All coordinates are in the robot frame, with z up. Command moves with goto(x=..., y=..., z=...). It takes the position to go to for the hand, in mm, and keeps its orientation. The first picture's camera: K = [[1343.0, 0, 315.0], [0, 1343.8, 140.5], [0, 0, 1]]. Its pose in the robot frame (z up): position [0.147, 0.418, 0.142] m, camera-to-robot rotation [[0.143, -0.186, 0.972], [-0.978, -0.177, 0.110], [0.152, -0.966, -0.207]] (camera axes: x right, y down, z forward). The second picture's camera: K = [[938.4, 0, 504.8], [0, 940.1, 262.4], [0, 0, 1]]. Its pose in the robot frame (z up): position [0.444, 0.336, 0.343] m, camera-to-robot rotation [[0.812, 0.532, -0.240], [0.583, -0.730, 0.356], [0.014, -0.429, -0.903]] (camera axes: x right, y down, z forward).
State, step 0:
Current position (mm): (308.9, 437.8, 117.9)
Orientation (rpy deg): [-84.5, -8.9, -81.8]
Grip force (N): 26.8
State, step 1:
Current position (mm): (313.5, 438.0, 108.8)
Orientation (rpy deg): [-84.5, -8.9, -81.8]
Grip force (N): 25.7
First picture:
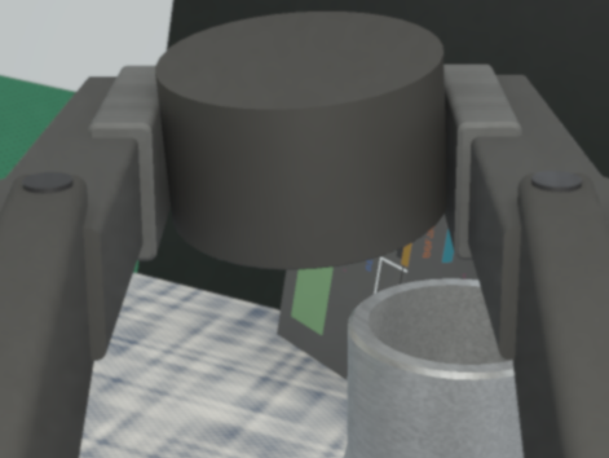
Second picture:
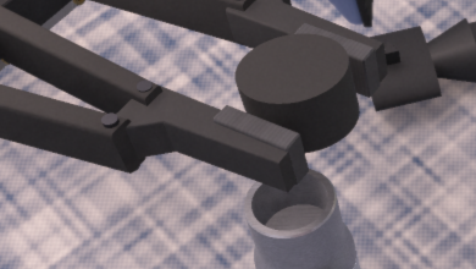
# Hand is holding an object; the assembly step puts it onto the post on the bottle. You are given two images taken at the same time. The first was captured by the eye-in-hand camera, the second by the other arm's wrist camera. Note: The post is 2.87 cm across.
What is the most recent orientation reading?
[-84.5, -8.9, -81.8]
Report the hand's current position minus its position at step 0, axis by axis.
(4.6, 0.2, -9.1)
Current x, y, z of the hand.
(313.5, 438.0, 108.8)
